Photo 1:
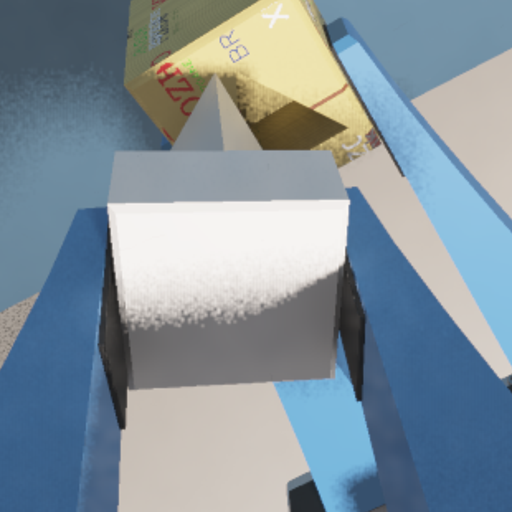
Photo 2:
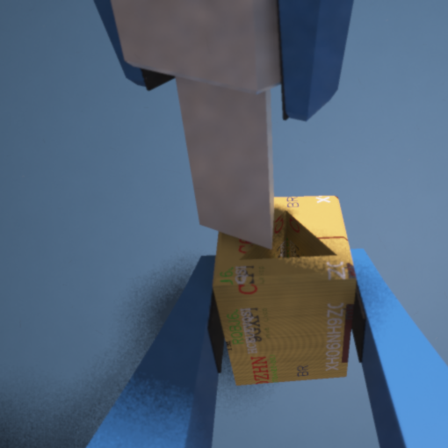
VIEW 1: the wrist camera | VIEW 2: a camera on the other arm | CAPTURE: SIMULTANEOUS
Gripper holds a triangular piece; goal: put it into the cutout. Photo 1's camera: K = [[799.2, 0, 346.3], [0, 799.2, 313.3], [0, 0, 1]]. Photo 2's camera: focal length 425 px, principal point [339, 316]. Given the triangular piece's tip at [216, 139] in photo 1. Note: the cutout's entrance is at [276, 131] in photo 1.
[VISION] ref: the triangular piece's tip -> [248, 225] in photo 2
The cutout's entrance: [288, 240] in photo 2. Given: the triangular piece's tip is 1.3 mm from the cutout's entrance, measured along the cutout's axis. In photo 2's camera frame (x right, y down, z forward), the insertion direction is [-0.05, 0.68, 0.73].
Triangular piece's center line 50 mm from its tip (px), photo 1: [229, 269]
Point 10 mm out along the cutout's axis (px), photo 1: [281, 155]
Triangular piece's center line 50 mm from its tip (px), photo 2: [232, 16]
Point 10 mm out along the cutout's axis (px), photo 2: [286, 210]
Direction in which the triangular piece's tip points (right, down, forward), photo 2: [-0.07, 0.74, 0.67]
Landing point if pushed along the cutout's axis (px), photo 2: [249, 229]
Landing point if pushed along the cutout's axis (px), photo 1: [216, 135]

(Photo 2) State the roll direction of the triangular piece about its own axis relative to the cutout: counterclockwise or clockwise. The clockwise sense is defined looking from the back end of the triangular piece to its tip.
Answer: Clockwise

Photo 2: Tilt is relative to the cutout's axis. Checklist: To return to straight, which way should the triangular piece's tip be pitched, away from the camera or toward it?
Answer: The tip should be pitched 4° away from the camera.

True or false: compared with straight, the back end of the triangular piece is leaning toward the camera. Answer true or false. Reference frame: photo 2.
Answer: false

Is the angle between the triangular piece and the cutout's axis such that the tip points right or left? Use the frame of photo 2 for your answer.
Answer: Left

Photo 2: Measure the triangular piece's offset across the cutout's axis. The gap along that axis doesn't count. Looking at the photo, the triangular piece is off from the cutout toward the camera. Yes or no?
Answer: No
